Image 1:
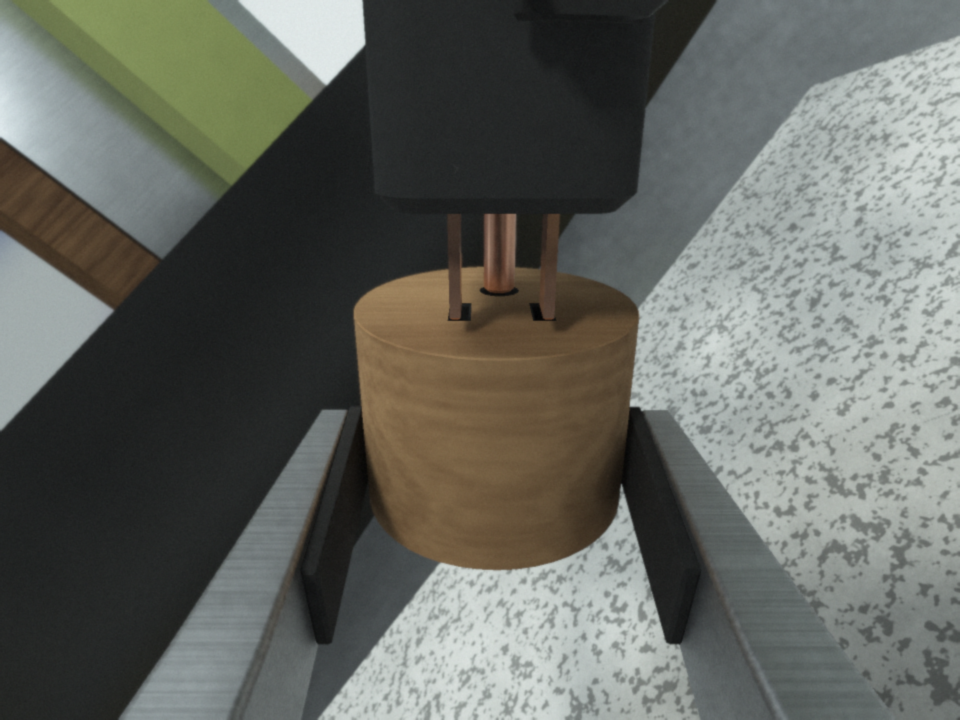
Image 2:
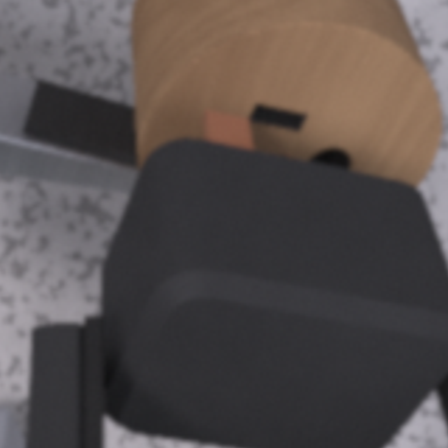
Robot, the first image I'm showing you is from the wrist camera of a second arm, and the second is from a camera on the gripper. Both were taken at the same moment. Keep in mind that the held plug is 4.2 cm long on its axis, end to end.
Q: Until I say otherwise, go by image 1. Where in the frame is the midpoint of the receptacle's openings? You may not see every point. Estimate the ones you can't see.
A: (500, 301)
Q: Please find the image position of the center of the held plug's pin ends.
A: (500, 301)
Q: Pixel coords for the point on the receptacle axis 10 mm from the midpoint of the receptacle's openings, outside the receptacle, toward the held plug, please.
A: (501, 239)
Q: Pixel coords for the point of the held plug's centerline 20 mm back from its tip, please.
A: (502, 159)
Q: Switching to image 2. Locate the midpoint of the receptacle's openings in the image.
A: (293, 156)
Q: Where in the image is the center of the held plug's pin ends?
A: (242, 156)
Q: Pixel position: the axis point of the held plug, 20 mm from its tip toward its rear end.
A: (259, 254)
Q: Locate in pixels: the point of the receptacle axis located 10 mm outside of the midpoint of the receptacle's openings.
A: (303, 202)
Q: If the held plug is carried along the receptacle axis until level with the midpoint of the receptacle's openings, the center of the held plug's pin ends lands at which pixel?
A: (240, 144)
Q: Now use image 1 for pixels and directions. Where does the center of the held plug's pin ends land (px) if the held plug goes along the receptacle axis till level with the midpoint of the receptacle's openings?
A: (499, 319)
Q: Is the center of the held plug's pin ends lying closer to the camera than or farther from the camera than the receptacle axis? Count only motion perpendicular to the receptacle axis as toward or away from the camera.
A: Closer
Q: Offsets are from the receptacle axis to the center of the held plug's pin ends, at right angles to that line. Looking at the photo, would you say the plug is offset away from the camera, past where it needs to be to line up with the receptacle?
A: No
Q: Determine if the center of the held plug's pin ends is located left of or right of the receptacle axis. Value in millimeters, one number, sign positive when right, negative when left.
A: 0.0
